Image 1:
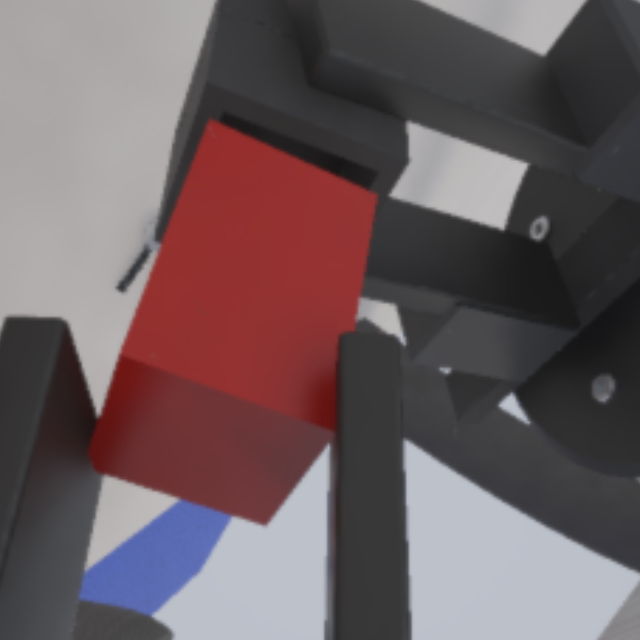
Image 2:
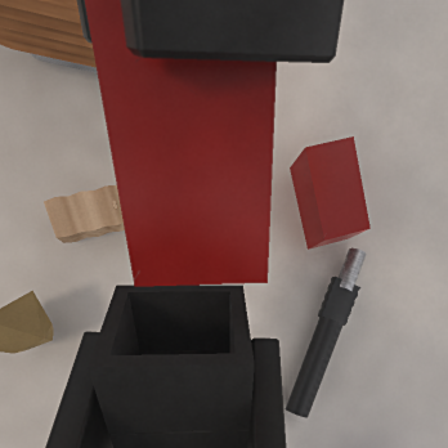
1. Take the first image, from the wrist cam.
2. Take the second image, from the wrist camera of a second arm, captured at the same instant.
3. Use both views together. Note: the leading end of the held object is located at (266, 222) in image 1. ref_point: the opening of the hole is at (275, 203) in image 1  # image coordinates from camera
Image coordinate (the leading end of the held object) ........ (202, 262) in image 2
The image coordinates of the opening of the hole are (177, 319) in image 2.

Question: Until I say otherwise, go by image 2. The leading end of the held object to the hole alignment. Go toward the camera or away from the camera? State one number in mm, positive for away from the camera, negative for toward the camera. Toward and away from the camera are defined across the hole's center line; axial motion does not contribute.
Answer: -2

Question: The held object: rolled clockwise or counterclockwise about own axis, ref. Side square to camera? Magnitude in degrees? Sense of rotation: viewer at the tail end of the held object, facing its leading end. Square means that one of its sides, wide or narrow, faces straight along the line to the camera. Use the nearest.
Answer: 1.2° clockwise

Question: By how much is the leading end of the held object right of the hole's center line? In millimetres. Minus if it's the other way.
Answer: +5

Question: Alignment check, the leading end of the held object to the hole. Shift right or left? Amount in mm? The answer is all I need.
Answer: 5 mm left

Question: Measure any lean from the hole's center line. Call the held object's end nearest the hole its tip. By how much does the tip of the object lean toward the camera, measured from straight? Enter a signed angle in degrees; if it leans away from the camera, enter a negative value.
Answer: 7.0°

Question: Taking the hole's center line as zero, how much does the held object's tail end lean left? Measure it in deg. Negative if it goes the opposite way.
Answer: +0.9

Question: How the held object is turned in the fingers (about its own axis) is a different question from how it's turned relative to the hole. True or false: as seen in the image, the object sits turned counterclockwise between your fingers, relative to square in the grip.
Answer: False

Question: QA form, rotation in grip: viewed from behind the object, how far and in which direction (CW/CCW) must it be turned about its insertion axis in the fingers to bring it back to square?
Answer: 19.9° CCW
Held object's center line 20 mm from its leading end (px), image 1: (228, 357)
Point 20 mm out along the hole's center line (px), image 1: (264, 327)
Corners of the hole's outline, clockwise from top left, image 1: (222, 111), (379, 171), (317, 279), (178, 233)
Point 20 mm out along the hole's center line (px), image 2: (164, 190)
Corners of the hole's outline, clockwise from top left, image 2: (128, 292), (230, 291), (235, 353), (109, 355)
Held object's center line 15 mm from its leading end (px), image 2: (195, 150)
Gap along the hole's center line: 9 mm
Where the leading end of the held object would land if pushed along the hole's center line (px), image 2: (204, 312)
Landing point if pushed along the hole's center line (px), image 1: (271, 169)
